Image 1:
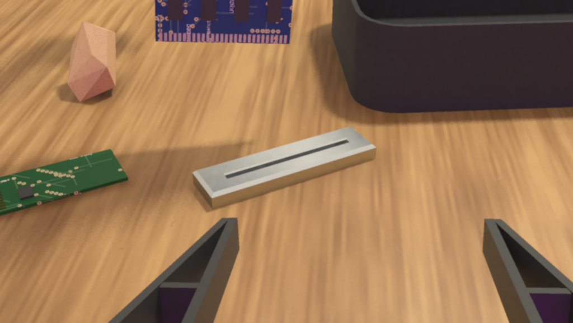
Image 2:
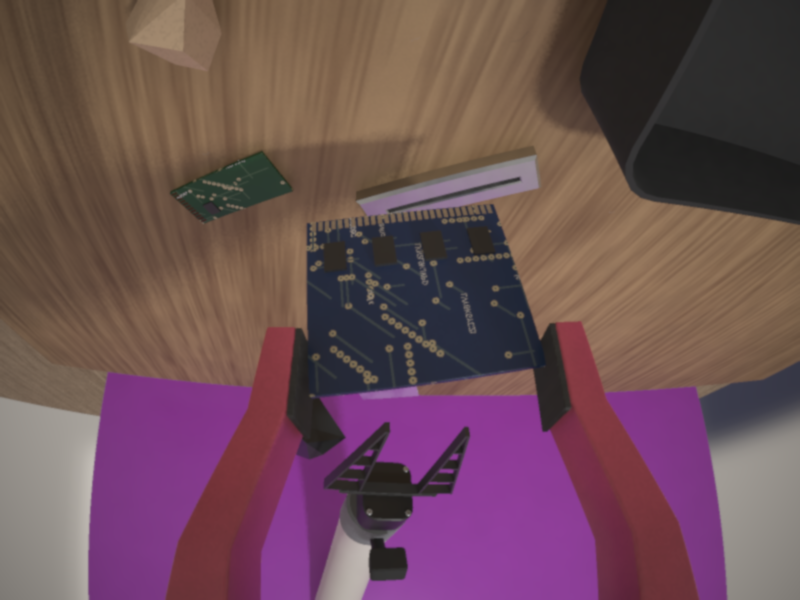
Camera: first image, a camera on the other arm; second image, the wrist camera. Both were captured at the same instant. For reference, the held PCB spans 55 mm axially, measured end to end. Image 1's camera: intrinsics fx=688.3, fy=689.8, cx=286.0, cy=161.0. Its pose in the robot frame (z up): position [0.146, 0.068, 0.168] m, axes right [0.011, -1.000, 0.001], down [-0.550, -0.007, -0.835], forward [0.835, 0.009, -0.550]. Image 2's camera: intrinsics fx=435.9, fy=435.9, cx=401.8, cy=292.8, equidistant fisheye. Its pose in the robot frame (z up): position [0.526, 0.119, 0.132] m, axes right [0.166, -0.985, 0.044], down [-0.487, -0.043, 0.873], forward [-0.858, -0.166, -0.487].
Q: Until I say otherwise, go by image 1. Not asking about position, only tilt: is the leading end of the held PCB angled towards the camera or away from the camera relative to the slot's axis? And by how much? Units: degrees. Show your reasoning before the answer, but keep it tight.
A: Leading end at [223, 42]
10 mm back along its center line: [224, 19]
If it were straight, that would be at [222, 20]
The difference has a component of 0.7 px away from the camera
At about 0.89 px/mm, that's 0.7 / 0.89 = 0.8 mm
Its tail end leans asin(0.8 / 10) = 5° that way, so its leading end points towards the camera
=> 5 deg towards
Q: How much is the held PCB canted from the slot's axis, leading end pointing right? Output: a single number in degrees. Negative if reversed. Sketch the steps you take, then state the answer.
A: Leading end at [223, 42]
10 mm back along its center line: [224, 19]
If it were straight, that would be at [222, 20]
The difference has a component of 1.9 px right
At about 2.34 px/mm, that's 1.9 / 2.34 = 0.8 mm
Its tail end leans asin(0.8 / 10) = 5° that way, so its leading end points left
=> -5
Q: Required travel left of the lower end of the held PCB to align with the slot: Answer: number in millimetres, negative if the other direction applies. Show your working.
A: Leading end at [223, 42], slot at [289, 157]
Gap along the axis ≈ 38.9 mm
Pushed straight in, it lands at [227, 119]
Its miss has a component of 61.1 px left
Scale that way ≈ 2.23 px/mm
Offset = 61.1 / 2.23 = 27.4 mm
=> -27.4
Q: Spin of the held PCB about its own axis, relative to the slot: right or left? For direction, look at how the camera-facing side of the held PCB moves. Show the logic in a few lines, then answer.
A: Across its leading end, its midline runs from [157, 41] to [287, 43]
Matched to the slot, that would run from [161, 48] to [280, 36]
So it's rolled about 19° left
=> left
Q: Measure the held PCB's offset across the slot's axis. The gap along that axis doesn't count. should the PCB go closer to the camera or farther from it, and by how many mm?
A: closer to the camera, 33.2 mm
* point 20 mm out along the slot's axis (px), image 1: [289, 116]
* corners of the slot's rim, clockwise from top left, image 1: [224, 174], [346, 138], [350, 141], [227, 177]
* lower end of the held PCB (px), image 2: [401, 213]
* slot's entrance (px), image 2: [452, 195]
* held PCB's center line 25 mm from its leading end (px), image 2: [413, 279]
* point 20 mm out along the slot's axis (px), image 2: [458, 232]
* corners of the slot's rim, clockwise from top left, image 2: [386, 210], [520, 177], [520, 181], [389, 214]
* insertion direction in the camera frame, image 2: [-0.04, -0.87, 0.49]
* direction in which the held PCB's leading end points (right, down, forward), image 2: [-0.13, -0.83, 0.55]
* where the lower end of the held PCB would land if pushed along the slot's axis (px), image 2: [396, 132]
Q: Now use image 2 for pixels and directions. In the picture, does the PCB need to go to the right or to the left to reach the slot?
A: It needs to go to the right.
